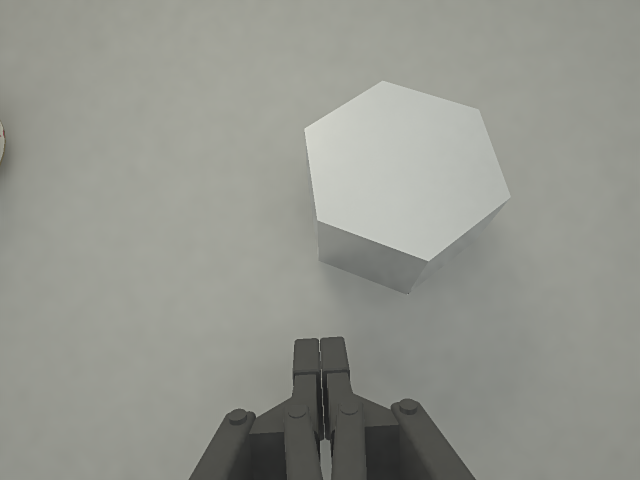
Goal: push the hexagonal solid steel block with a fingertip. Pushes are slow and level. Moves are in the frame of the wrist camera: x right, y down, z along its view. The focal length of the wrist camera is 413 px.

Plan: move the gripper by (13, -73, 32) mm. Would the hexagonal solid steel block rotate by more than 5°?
Yes

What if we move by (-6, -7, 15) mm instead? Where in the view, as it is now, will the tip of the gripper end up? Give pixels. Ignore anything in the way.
(304, 341)
